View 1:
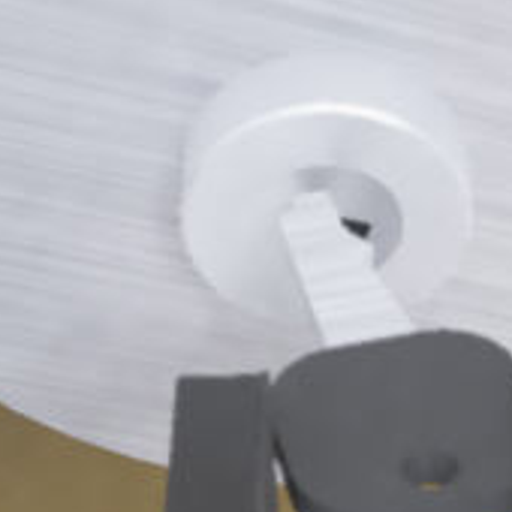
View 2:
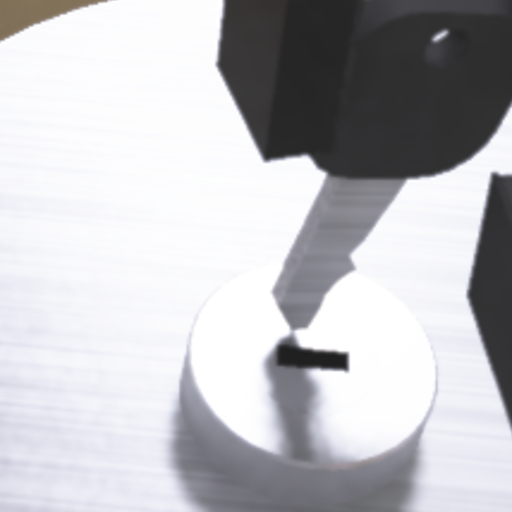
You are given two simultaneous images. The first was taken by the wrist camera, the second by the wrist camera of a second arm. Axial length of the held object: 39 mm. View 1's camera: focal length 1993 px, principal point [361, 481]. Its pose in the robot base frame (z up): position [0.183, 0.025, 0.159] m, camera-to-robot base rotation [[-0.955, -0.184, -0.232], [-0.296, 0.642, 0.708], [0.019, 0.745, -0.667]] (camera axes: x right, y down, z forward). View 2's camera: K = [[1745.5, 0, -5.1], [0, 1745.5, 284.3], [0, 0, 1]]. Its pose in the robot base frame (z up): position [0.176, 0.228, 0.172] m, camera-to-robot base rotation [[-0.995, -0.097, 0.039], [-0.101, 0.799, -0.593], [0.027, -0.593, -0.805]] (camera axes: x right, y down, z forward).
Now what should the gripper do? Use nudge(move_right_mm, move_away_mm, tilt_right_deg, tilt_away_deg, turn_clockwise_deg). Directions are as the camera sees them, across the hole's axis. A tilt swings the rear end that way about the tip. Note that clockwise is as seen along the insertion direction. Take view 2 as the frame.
nudge(2.7, -2.6, -8, -12, 18)
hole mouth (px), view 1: [326, 225]
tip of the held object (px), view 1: [313, 204]
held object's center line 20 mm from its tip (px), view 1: [374, 352]
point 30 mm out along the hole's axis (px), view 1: [329, 495]
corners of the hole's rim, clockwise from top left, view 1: [288, 204], [372, 223], [363, 246], [280, 227]
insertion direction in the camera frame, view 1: [-0.02, -0.74, 0.67]
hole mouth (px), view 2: [313, 358]
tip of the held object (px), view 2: [294, 321]
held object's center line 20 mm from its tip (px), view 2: [371, 170]
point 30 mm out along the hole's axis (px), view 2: [375, 157]
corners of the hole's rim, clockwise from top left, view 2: [275, 344], [350, 351], [350, 373], [275, 366]
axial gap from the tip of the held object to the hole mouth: 1.6 mm
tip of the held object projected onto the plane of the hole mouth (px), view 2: [292, 330]
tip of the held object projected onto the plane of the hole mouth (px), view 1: [313, 192]
